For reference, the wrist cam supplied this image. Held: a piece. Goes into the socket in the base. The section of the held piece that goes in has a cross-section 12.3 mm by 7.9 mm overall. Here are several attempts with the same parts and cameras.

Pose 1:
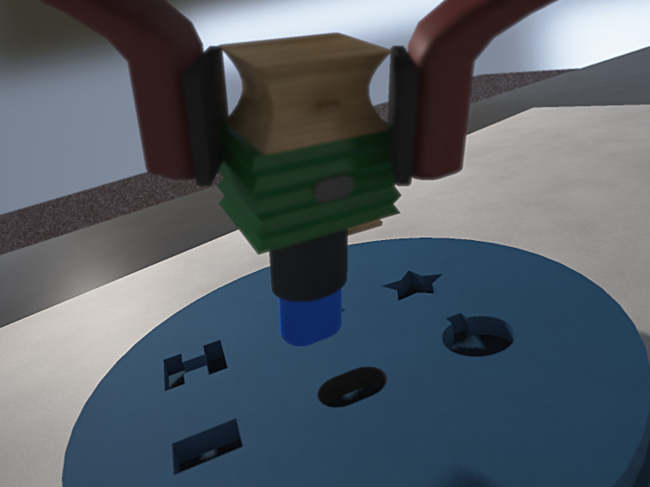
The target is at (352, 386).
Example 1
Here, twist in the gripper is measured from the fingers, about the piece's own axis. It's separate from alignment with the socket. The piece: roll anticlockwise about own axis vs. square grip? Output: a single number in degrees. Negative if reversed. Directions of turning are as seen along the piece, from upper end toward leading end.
29
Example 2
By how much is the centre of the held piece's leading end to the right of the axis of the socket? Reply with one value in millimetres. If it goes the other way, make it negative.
-5
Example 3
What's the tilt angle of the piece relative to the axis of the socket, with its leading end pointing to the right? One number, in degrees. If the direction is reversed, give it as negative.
-10
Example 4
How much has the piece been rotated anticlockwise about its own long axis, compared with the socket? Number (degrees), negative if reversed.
9
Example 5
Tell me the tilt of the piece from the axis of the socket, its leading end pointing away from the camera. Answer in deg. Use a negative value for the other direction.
12
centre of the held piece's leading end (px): (311, 328)
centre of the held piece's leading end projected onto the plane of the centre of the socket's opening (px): (328, 397)
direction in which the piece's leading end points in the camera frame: [0.00, 0.90, 0.44]

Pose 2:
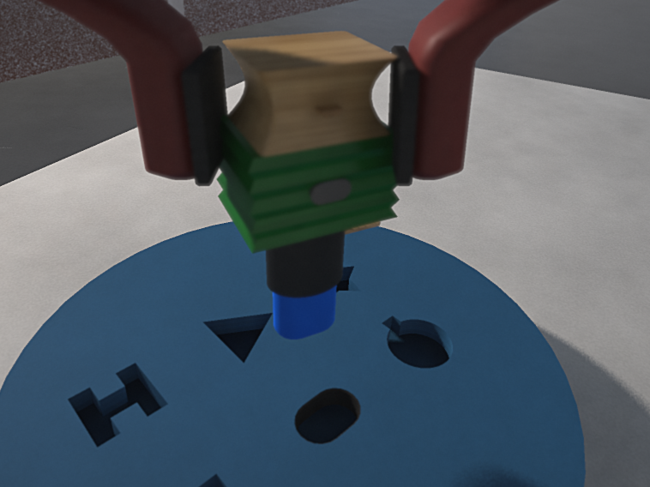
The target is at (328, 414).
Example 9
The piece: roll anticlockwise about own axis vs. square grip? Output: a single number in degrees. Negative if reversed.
27
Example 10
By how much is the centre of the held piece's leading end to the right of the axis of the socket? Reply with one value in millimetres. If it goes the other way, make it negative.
-5
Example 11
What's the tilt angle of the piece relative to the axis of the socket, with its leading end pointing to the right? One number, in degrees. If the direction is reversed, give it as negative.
1
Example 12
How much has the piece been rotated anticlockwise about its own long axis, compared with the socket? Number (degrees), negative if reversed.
-17
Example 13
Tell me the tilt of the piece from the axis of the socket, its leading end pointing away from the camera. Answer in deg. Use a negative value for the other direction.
0
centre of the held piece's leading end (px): (304, 322)
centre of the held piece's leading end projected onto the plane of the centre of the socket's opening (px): (302, 390)
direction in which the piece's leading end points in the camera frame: [-0.04, 0.87, 0.48]

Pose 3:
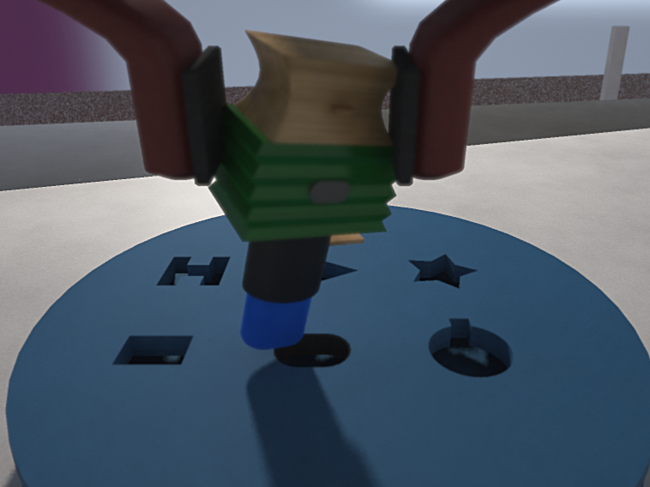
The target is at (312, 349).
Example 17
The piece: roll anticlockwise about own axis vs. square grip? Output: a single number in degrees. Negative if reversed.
28
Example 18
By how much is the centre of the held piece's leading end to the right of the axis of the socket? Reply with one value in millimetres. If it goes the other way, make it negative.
-8
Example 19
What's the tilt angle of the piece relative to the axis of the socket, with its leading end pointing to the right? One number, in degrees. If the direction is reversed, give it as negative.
-11
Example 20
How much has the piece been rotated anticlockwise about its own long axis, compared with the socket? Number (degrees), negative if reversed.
28
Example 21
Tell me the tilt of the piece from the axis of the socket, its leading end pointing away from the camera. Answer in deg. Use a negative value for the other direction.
4
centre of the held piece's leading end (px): (272, 334)
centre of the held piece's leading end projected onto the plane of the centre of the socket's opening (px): (272, 348)
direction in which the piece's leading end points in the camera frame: [-0.20, 0.91, 0.37]

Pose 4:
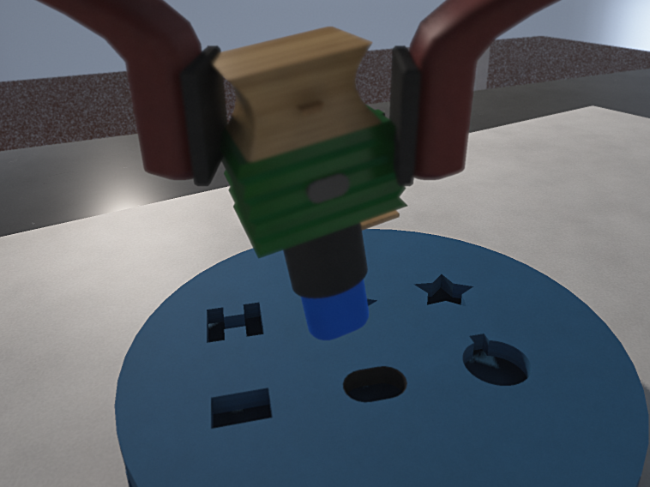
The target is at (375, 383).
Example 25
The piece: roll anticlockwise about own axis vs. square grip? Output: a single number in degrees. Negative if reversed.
22
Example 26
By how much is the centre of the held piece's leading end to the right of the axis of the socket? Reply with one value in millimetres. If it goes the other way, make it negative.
-8
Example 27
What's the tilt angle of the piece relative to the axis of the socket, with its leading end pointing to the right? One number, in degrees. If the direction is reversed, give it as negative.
7
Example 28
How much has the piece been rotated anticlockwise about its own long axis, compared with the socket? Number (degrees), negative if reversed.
9
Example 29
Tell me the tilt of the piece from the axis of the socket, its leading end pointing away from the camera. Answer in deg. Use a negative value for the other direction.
6
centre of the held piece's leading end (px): (339, 322)
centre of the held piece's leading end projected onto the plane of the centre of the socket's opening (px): (340, 413)
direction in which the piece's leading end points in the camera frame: [0.15, 0.87, 0.47]
